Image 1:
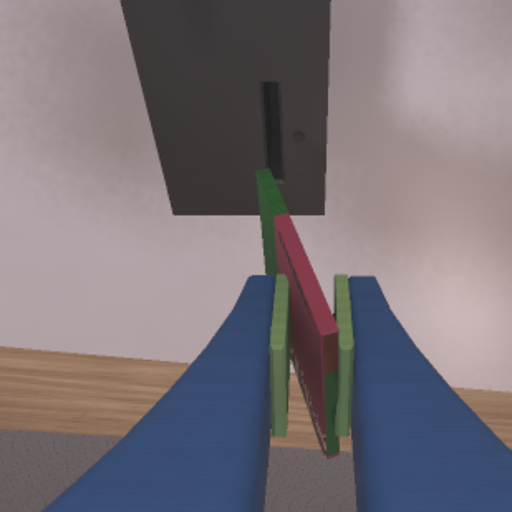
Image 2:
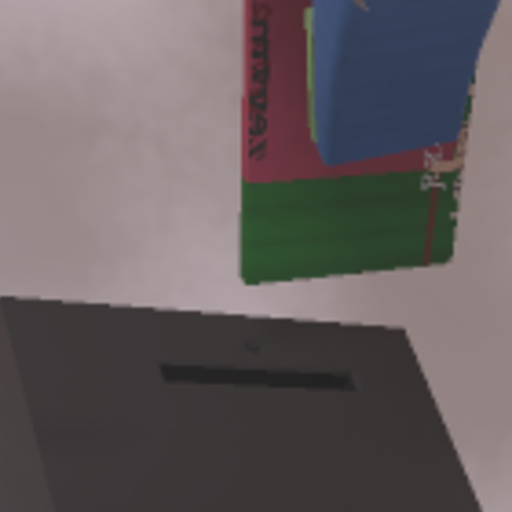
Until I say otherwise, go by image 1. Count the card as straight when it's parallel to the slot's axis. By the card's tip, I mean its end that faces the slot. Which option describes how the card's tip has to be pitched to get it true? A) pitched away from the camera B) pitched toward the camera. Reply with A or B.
B
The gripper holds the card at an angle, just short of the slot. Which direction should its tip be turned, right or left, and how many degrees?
Right, 16.2 degrees
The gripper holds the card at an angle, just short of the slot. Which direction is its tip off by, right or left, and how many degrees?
Left, 16.2 degrees
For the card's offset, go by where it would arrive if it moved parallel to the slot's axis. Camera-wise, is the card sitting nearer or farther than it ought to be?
farther
